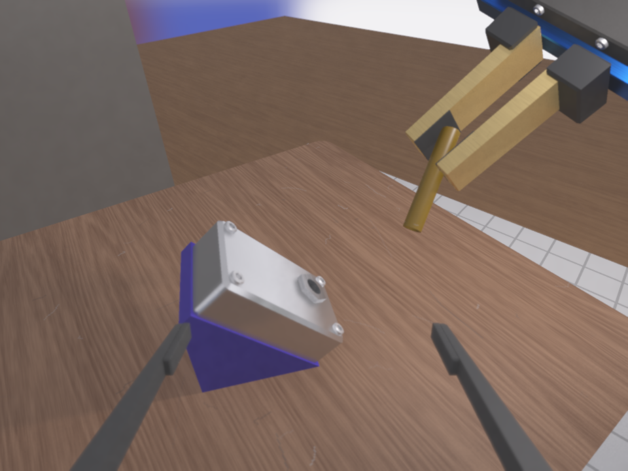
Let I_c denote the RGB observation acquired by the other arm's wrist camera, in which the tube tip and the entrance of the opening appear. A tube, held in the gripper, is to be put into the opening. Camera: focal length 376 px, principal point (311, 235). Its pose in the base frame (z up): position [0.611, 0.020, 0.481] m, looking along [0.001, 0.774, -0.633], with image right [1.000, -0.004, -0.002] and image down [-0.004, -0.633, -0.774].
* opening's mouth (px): (314, 286)
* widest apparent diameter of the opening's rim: 19 px
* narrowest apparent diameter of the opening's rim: 7 px
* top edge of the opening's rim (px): (308, 279)
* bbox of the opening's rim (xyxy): [307, 279, 320, 294]
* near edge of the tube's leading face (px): (412, 227)
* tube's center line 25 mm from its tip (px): (429, 183)
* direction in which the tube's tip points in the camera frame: [-0.38, 0.92, -0.04]
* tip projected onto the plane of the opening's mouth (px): (331, 295)
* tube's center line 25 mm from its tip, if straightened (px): (452, 195)
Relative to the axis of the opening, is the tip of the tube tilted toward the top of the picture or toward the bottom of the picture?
down
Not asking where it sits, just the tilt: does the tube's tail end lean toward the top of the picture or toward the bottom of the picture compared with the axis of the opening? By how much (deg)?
28 deg up
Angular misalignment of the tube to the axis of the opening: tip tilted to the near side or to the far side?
near side
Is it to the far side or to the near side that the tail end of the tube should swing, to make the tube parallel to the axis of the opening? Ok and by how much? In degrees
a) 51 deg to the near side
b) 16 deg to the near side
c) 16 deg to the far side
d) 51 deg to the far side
b
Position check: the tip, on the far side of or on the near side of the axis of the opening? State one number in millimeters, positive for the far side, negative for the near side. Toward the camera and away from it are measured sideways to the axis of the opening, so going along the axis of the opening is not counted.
11.5
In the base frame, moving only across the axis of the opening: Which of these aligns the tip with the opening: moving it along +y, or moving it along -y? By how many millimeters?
3.5 mm -y
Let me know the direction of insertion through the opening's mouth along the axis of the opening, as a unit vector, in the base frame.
[-0.71, -0.17, -0.68]
